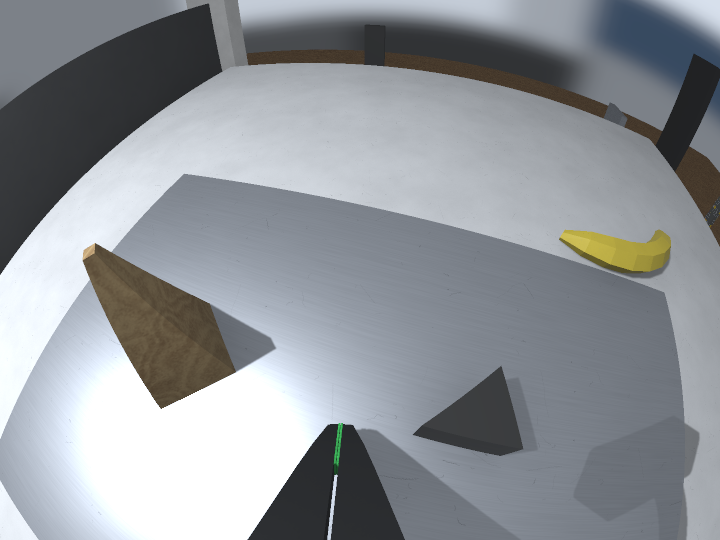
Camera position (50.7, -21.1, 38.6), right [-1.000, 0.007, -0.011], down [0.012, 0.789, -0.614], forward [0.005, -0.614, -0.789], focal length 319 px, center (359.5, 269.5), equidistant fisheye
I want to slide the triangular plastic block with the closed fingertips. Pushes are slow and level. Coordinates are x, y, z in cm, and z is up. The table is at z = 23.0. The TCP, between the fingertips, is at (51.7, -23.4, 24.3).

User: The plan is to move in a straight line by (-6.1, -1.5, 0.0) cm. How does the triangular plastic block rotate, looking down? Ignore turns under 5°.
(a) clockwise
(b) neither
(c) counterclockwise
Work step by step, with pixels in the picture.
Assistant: The push goes from (340, 428) to (472, 392).
In the picture, it goes mostly right.
The center of mass is at (475, 419).
The push's line passes above the center of mass.
Pushing right, above the center of mass, turns it clockwise.
Answer: a
